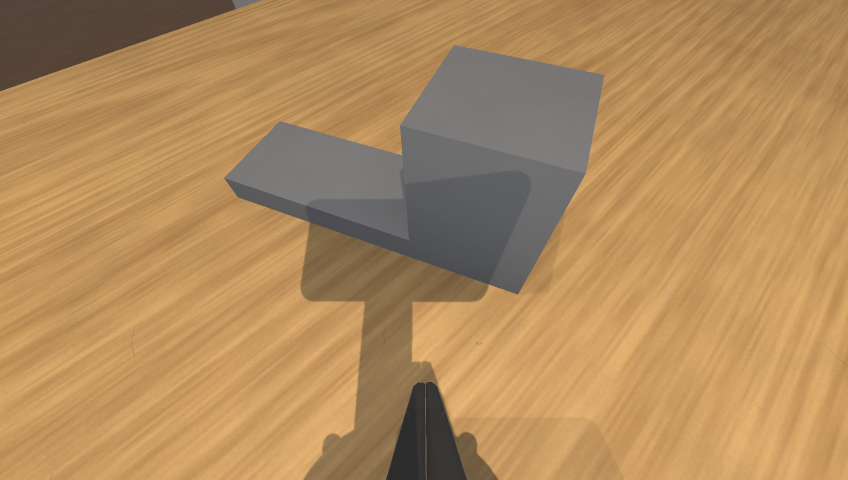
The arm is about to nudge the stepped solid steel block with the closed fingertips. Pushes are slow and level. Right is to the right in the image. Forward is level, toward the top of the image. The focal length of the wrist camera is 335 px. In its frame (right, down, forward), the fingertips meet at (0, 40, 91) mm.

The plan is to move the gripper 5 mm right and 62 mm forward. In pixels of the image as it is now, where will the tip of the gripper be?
(437, 207)

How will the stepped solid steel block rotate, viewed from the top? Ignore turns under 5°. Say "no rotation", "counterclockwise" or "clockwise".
no rotation
